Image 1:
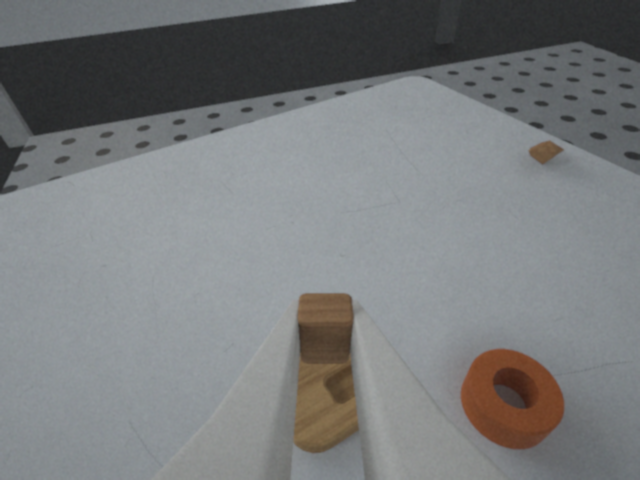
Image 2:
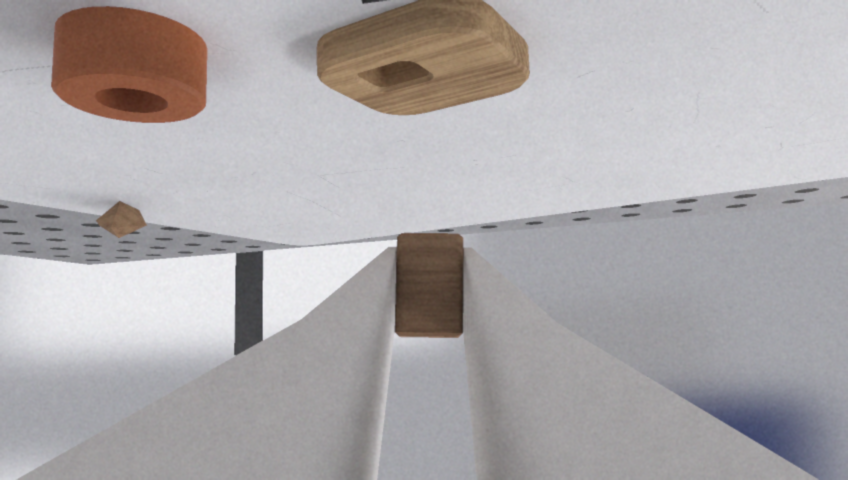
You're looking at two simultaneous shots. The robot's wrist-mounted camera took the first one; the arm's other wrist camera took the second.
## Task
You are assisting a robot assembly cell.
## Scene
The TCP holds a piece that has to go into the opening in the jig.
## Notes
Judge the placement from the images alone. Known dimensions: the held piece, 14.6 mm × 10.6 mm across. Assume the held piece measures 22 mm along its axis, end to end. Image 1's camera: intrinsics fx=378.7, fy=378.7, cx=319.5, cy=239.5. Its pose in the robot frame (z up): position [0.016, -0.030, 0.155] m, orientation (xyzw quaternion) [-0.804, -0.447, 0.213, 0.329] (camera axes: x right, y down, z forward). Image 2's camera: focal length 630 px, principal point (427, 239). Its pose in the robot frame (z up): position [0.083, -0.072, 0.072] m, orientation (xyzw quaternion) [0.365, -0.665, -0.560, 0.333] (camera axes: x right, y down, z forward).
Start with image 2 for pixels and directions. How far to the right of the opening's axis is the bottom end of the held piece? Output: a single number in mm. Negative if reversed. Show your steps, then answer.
Tip at (430, 236), opening at (393, 77)
Gap along the axis ≈ 42.0 mm
Pushed straight in, it lands at (424, 60)
Its miss has a component of 31.0 px to the right
Scale that way ≈ 4.13 px/mm
Offset = 31.0 / 4.13 = 7.5 mm
So: 7.5
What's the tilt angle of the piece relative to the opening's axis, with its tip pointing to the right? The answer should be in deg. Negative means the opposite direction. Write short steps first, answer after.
Tip at (430, 236)
20 mm back along its center line: (428, 326)
If it were straight, that would be at (433, 326)
The difference has a component of 4.4 px to the left
At about 4.56 px/mm, that's 4.4 / 4.56 = 1.0 mm
Its rear end leans asin(1.0 / 20) = 3° that way, so its tip points to the right
So: 3
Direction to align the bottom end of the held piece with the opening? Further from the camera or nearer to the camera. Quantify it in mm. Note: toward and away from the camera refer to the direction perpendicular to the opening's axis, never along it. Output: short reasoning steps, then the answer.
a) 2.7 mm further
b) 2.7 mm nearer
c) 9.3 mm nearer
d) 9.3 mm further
Image 2: tip at (430, 236), opening at (393, 77)
Image 1: tip at (324, 348), opening at (347, 381)
Let g be the gap along the axis, d the offset away from image 2's camera, and s the offset to the right in image 2
s ≈ 7.5 mm
In image 2 it looks 34.8 mm out along the axis: 0.92 g + 0.39 d - 0.01 s = 34.8
In image 1 it looks 9.3 mm out along the axis: 0.43 g + 0.9 d - 0.04 s = 9.3
Solving: g = 41.9 mm, d = -9.3 mm
So: d
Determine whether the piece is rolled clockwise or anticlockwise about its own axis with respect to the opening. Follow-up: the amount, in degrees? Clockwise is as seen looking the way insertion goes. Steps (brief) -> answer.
Across its tip, its midline runs from (401, 236) to (459, 237)
Matched to the opening, that would run from (405, 239) to (455, 234)
So it's rolled about 31° clockwise
So: Clockwise, 31°
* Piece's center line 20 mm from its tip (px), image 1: (325, 312)
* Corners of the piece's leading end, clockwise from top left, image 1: (304, 335), (345, 335), (346, 362), (303, 362)
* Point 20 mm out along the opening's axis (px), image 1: (348, 356)
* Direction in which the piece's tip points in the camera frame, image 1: [0.00, 0.70, 0.72]
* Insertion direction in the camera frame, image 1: [0.05, 0.72, 0.69]
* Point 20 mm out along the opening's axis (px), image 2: (395, 155)
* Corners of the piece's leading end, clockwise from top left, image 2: (400, 232), (460, 233), (458, 240), (402, 240)
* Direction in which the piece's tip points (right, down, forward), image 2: [0.01, -0.98, 0.18]
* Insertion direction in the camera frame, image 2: [-0.03, -0.99, 0.15]
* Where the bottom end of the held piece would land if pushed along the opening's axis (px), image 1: (329, 405)
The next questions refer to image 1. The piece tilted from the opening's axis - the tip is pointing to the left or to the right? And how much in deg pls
Left, 3°
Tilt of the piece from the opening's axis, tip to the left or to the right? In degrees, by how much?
Left, 3°
